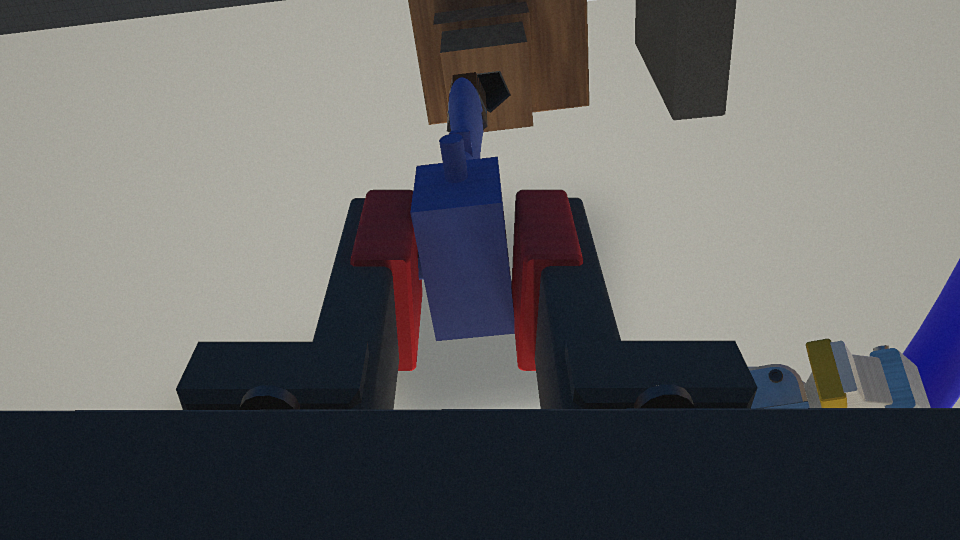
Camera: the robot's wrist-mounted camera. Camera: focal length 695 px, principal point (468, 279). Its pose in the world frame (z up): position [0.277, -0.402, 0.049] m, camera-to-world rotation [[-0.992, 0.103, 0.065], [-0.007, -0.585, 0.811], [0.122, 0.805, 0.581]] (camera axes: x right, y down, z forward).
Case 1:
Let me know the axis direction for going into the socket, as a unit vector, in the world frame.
[0.00, 1.00, 0.00]
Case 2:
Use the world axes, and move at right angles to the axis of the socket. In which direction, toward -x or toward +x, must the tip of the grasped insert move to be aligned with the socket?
-x
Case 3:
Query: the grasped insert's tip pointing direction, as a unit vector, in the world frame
[0.00, 1.00, 0.00]
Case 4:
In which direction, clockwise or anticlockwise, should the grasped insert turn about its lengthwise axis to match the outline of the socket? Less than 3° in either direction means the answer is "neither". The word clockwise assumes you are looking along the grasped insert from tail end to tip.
neither
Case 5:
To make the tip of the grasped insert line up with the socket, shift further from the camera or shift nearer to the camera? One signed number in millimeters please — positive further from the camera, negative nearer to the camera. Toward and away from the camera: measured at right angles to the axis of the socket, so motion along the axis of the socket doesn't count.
6.4
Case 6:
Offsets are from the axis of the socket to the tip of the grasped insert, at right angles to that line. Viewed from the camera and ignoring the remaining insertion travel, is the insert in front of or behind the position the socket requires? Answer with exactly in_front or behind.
in_front
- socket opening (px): (488, 90)
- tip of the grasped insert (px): (466, 88)
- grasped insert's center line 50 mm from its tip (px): (466, 194)
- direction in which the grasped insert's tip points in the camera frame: [0.00, -0.58, 0.81]
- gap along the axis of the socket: 14.6 mm
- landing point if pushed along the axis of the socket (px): (465, 66)
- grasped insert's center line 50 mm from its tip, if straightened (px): (467, 194)
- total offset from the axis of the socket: 8.3 mm
